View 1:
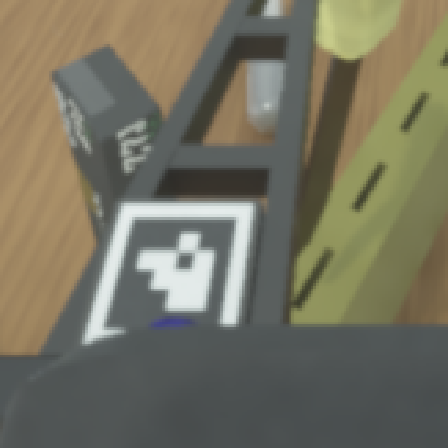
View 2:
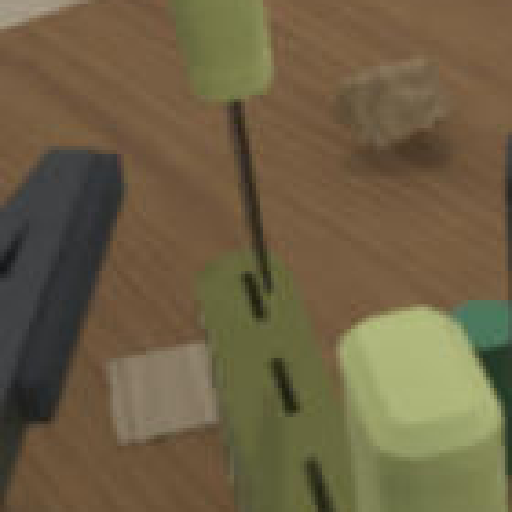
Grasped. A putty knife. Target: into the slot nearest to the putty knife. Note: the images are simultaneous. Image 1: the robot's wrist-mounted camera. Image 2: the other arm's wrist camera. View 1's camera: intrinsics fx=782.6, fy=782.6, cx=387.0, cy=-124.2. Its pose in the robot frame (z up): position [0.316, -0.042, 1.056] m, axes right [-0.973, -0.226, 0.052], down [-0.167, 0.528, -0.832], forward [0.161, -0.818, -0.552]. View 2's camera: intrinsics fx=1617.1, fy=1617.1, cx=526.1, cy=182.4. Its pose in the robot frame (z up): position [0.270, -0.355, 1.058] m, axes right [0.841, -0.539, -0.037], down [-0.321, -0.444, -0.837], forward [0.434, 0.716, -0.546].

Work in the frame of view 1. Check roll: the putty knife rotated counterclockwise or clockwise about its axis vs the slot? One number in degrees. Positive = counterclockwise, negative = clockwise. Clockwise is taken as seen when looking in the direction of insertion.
0

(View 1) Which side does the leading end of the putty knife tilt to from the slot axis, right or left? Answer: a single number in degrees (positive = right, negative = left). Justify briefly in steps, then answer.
Leading end at (302, 249)
50 mm back along its center line: (347, 58)
If it were straight, that would be at (300, 96)
The difference has a component of 48.7 px right
At about 5.2 px/mm, that's 48.7 / 5.2 = 9.4 mm
Its back end leans asin(9.4 / 50) = 11° that way, so its leading end points left
Answer: -11

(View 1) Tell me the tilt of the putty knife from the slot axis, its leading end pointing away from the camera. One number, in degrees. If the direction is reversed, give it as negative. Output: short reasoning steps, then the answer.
Leading end at (302, 249)
50 mm back along its center line: (347, 58)
If it were straight, that would be at (300, 96)
The difference has a component of 44.4 px farther from the camera
At about 3.97 px/mm, that's 44.4 / 3.97 = 11.2 mm
Its back end leans asin(11.2 / 50) = 13° that way, so its leading end points closer to the camera
Answer: -13

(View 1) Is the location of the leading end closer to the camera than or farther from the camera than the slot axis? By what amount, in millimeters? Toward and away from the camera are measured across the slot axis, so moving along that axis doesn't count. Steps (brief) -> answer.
View 1: leading end at (302, 249), slot at (313, 277)
View 2: leading end at (264, 282), slot at (284, 385)
Let g be the gap along the axis, d the offset away from view 1's camera, and s the offset to the right in view 1
s ≈ -2.5 mm
In view 1 it looks 5.6 mm out along the axis: 0.49 g + 0.87 d + 0.01 s = 5.6
In view 2 it looks 18.1 mm out along the axis: 0.77 g - 0.5 d - 0.39 s = 18.1
Solving: g = 19.4 mm, d = -4.4 mm
Answer: closer, 4.4 mm
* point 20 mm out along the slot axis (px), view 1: (313, 229)
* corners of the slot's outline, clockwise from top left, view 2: (268, 360), (282, 356), (301, 411), (286, 415)
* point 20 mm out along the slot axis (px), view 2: (270, 296)
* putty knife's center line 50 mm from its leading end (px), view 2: (229, 84)
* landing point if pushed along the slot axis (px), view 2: (277, 368)
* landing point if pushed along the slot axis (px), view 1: (303, 296)
